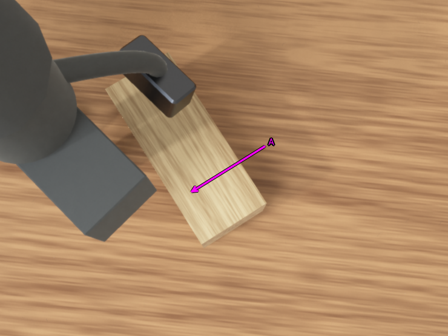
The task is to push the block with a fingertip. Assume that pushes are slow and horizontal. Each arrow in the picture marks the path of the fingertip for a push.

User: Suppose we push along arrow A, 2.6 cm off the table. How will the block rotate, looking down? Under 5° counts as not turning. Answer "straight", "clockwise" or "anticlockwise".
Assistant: clockwise
